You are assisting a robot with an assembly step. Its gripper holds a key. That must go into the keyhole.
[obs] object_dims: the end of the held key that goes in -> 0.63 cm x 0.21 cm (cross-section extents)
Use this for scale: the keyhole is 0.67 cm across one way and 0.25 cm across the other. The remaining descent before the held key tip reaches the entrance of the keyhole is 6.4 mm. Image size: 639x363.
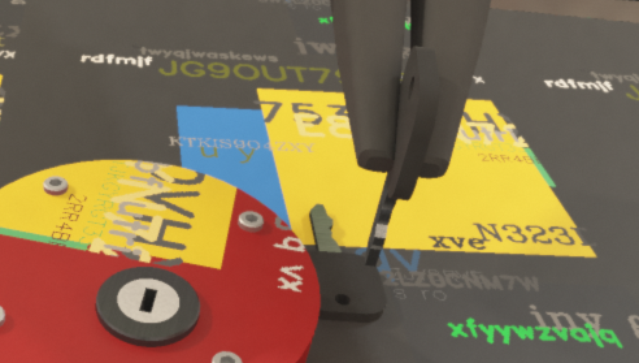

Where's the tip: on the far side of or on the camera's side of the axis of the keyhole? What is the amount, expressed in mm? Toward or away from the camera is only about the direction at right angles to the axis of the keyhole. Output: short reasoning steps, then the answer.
Tip at (370, 262), keyhole at (148, 300)
Gap along the axis ≈ 6.4 mm
Pushed straight in, it lands at (362, 285)
Its miss has a component of 62.5 px away from the camera
Scale that way ≈ 3.36 px/mm
Offset = 62.5 / 3.36 = 18.6 mm
Final answer: far side, 18.6 mm
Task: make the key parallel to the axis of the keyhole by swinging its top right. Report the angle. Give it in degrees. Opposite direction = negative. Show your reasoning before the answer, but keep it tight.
Tip at (370, 262)
30 mm back along its center line: (406, 137)
If it were straight, that would be at (412, 136)
The difference has a component of 6.2 px left
At about 5.86 px/mm, that's 6.2 / 5.86 = 1.1 mm
Its top leans asin(1.1 / 30) = 2° that way, so its tip points right
Final answer: 2
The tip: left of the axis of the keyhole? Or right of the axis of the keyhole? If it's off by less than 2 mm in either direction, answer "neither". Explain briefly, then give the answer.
Tip at (370, 262), keyhole at (148, 300)
Gap along the axis ≈ 6.4 mm
Pushed straight in, it lands at (362, 285)
Its miss has a component of 205.6 px right
Scale that way ≈ 5.03 px/mm
Offset = 205.6 / 5.03 = 40.9 mm
Final answer: right
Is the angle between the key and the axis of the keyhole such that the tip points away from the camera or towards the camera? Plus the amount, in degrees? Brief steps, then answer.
If it were straight, the key would be seen about 52° from end-on
It's seen about 50° from end-on
Its top leans 52 - 50 = 2° towards the camera, so its tip points away from the camera
Final answer: away, 2 degrees
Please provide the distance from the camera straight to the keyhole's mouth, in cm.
15.8 cm
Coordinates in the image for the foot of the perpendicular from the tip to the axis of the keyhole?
(150, 276)
